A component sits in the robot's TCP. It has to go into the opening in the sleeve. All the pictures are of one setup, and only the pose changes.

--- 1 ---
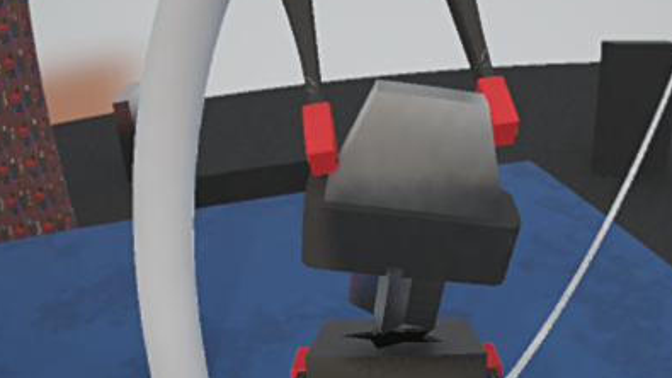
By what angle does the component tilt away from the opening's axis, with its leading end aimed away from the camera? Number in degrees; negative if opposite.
+31
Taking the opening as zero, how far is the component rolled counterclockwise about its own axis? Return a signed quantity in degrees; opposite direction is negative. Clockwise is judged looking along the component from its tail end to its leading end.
+2
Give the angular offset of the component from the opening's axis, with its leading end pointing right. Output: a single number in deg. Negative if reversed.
-9
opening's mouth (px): [395, 335]

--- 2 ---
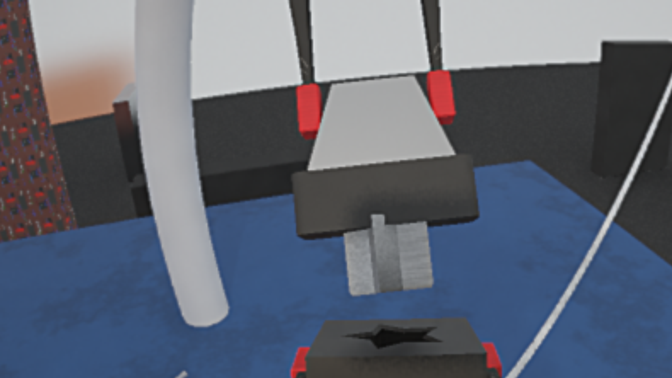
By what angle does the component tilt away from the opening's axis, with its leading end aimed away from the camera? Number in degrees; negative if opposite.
-9
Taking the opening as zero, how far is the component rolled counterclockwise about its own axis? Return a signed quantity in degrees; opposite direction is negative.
0
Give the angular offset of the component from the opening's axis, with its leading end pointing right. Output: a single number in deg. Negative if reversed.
+5
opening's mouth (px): [395, 335]

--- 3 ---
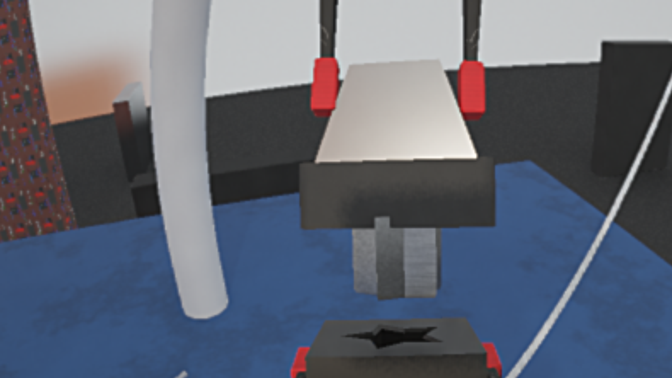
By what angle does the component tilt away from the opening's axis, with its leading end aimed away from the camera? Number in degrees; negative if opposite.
0
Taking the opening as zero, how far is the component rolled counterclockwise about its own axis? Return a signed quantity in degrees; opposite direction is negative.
-10
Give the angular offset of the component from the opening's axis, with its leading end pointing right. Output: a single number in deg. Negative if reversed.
0
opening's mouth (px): [395, 335]

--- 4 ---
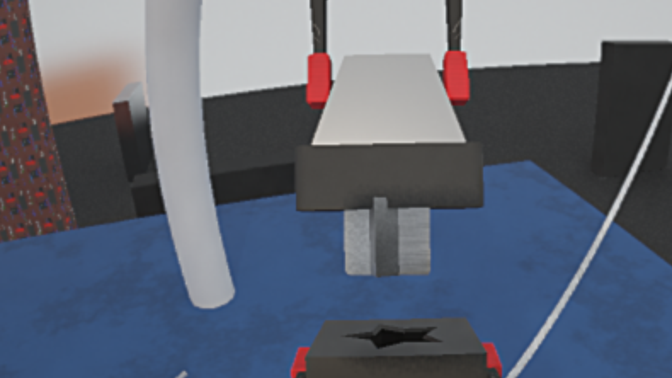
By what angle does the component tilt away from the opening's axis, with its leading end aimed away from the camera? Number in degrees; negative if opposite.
-3
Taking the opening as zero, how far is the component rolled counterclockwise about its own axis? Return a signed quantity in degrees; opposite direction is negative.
0
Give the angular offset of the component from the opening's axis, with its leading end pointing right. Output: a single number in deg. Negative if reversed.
0
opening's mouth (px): [395, 335]
